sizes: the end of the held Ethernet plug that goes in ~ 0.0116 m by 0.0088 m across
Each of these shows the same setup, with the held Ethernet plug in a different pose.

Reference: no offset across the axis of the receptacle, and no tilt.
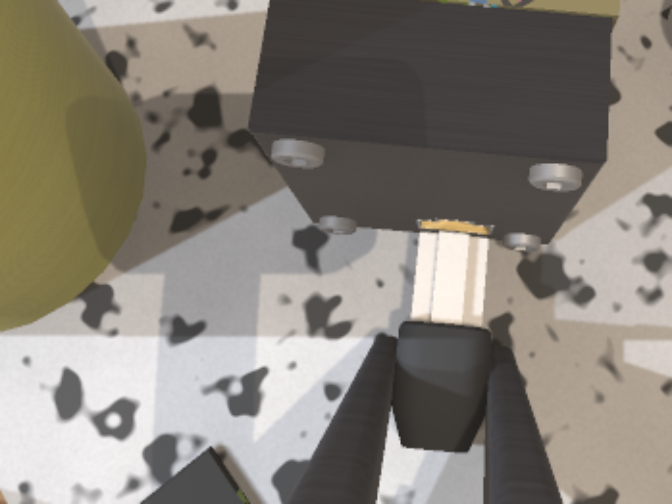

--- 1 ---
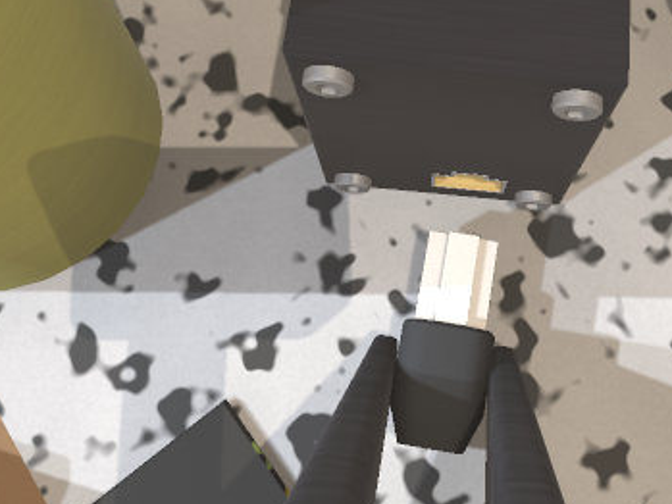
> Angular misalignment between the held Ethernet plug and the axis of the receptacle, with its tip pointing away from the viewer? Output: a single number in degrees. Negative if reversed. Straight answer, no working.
-2
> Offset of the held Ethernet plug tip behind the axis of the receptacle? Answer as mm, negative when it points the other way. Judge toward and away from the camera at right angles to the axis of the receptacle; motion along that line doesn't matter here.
0.0
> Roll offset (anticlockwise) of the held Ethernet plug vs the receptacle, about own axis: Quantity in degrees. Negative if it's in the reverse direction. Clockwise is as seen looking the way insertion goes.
0
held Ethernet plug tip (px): (463, 238)
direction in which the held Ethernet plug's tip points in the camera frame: [0.16, -0.93, 0.34]
